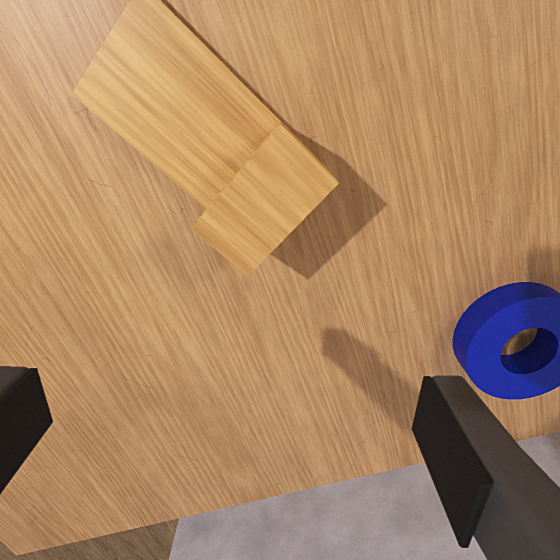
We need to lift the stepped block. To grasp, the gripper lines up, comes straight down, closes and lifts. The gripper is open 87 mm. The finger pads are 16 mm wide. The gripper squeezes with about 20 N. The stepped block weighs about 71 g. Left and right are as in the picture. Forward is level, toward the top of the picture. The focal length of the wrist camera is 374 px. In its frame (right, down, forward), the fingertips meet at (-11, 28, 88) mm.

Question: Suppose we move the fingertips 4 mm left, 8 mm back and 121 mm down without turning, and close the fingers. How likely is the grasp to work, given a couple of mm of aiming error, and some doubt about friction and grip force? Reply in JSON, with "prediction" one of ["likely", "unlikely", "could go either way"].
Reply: {"prediction": "unlikely"}

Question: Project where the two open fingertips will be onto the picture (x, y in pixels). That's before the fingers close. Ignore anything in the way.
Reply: (171, 251) and (333, 255)

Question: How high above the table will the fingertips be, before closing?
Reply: 8 mm
